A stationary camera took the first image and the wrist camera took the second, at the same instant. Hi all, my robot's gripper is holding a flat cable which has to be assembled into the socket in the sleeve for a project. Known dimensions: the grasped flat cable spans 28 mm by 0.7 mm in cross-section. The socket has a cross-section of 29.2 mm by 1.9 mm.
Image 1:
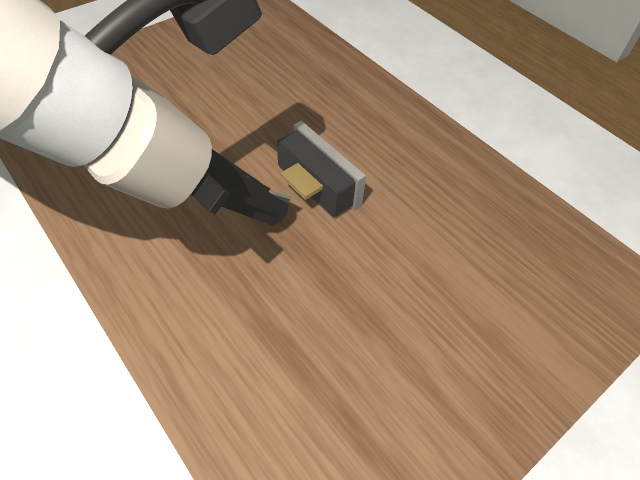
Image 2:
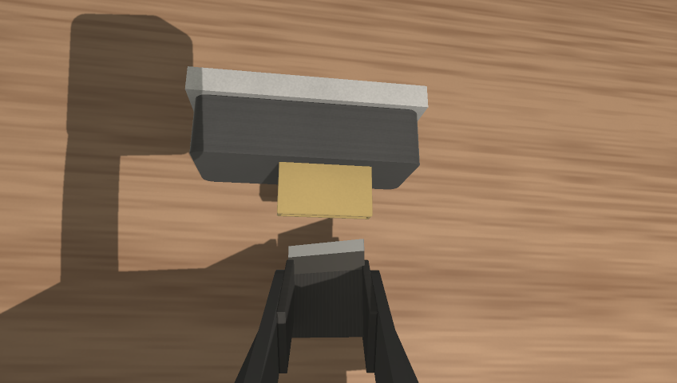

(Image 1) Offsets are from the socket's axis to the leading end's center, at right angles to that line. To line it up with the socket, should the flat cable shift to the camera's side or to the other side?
the camera's side

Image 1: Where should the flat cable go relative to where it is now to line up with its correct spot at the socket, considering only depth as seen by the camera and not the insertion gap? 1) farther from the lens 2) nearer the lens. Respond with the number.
2

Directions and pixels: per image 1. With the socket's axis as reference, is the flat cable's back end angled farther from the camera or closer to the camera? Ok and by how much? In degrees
2° closer

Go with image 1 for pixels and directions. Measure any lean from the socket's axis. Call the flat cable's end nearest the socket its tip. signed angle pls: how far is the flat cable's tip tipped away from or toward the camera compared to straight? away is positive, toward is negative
+2°

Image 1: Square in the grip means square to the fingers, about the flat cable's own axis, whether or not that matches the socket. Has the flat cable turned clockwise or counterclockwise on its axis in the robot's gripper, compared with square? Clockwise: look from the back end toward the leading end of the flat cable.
counterclockwise

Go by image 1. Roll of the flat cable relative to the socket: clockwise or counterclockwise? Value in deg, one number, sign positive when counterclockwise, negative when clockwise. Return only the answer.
31
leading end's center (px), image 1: (284, 194)
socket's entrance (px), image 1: (292, 186)
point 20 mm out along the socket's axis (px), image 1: (272, 198)
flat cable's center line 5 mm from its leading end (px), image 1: (279, 197)
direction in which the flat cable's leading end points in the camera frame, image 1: [0.76, -0.47, 0.44]
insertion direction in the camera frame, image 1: [0.77, -0.50, 0.40]
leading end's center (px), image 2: (325, 242)
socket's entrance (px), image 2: (324, 216)
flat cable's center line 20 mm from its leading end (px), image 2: (324, 302)
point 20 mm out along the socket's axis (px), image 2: (324, 276)
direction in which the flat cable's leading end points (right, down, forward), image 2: [-0.01, -0.95, 0.33]
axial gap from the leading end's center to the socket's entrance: 0.84 cm
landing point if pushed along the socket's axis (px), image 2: (325, 218)
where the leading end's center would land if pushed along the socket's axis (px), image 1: (293, 189)

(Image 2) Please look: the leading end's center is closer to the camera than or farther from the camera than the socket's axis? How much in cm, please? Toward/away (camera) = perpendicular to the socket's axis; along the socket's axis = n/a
0.37 cm farther

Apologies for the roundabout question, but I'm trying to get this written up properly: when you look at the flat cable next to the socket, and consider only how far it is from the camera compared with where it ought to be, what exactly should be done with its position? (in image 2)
Move it closer to the camera
